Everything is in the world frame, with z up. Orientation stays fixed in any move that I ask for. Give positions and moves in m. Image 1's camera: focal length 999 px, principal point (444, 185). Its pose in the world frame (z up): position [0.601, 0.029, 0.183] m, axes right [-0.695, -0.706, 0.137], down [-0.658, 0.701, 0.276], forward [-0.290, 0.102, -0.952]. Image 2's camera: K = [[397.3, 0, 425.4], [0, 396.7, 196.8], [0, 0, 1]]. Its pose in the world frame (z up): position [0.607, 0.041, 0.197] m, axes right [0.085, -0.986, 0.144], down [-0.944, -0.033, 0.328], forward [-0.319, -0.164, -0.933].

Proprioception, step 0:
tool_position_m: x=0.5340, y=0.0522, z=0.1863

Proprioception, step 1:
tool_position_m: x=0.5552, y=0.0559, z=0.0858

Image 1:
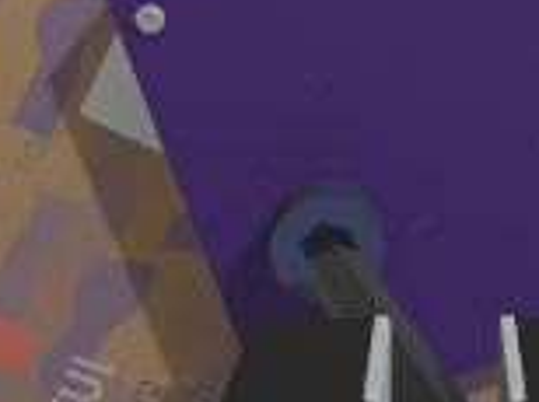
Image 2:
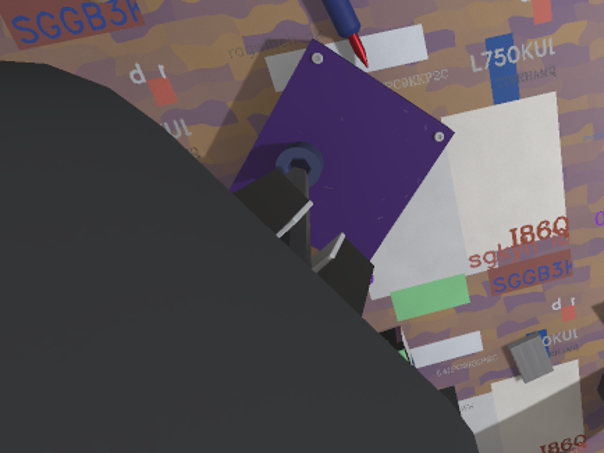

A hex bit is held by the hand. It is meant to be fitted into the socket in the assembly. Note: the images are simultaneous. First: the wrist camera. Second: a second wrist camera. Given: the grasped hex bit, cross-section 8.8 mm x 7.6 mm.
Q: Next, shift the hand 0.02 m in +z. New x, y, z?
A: x=0.5552, y=0.0559, z=0.1058

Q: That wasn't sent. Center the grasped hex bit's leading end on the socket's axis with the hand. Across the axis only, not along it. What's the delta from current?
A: x=0.0009, y=0.0008, z=0.0000

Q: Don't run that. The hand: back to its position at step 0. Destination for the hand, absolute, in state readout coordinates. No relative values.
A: x=0.5340, y=0.0522, z=0.1863
